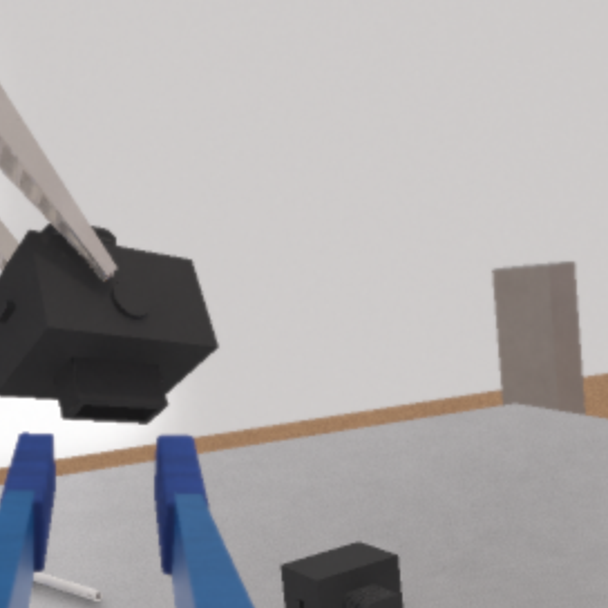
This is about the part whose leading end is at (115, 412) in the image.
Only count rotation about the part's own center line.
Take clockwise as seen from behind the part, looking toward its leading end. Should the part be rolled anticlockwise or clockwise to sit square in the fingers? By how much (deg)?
Clockwise, 19 deg

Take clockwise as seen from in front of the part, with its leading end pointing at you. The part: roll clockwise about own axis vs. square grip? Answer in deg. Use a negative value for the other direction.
19
